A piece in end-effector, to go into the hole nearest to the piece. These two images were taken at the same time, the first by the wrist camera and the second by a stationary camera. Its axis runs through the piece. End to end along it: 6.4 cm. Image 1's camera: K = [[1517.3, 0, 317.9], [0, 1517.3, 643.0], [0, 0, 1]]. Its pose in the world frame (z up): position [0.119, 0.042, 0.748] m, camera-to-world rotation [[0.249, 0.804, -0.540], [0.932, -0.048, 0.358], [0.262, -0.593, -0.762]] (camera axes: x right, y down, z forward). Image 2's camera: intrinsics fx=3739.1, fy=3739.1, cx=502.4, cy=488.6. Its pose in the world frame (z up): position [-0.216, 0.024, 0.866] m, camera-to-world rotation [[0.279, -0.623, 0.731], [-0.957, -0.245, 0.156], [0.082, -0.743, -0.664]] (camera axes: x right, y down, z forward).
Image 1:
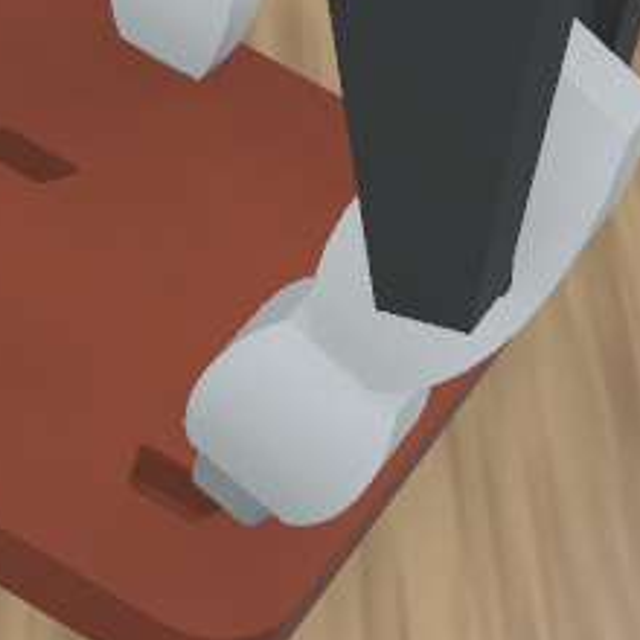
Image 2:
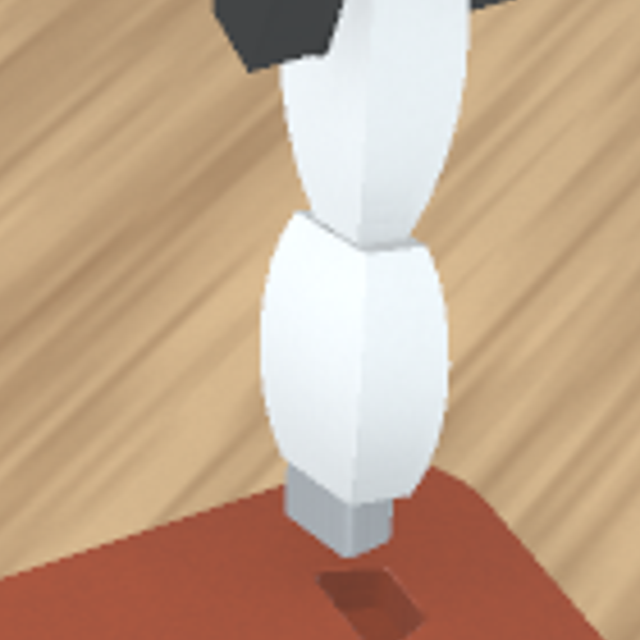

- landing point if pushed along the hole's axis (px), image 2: (339, 564)
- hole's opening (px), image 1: (175, 486)
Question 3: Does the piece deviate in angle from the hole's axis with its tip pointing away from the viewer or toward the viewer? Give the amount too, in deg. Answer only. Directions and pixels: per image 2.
19° toward
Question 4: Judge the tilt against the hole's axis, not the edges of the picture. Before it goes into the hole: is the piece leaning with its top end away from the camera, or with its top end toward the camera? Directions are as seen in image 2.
away
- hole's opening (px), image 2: (375, 602)
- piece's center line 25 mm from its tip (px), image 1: (341, 365)
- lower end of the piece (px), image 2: (342, 530)
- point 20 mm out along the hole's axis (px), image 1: (217, 339)
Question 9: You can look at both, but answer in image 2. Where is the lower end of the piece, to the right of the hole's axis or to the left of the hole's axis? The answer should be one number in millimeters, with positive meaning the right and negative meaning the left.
-3.4
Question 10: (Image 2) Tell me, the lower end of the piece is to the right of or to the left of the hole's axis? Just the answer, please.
left
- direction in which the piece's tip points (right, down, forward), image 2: [-0.07, 0.92, 0.39]
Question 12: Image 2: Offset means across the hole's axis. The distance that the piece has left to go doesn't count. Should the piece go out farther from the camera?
No
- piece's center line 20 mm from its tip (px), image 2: (355, 321)
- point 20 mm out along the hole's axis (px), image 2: (389, 434)
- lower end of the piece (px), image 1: (234, 484)
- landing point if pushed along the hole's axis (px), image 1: (225, 512)
